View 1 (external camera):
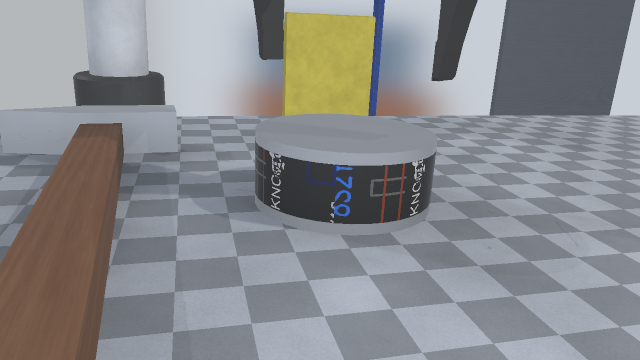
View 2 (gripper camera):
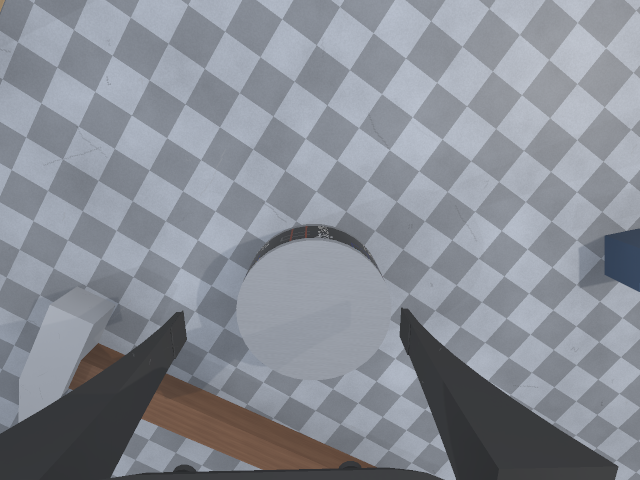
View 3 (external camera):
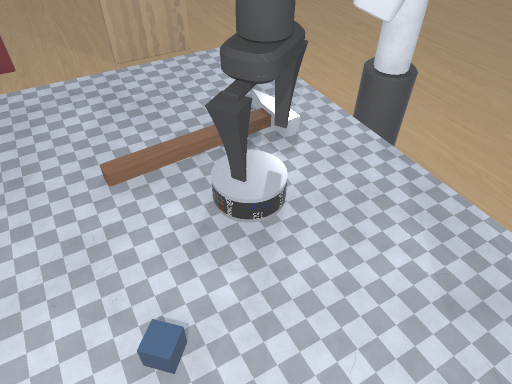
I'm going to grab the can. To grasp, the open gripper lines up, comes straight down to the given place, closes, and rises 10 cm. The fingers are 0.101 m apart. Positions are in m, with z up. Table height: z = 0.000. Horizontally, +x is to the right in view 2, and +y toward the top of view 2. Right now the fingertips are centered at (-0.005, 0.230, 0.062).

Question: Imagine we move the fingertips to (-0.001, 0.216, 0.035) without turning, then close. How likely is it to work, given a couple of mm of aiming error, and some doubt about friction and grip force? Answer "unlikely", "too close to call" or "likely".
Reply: too close to call

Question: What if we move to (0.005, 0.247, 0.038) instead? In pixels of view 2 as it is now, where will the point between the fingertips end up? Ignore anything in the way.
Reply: (315, 269)

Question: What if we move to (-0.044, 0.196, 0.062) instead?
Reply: (216, 385)

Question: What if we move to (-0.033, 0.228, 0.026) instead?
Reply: (247, 294)

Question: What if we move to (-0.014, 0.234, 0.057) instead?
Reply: (276, 311)
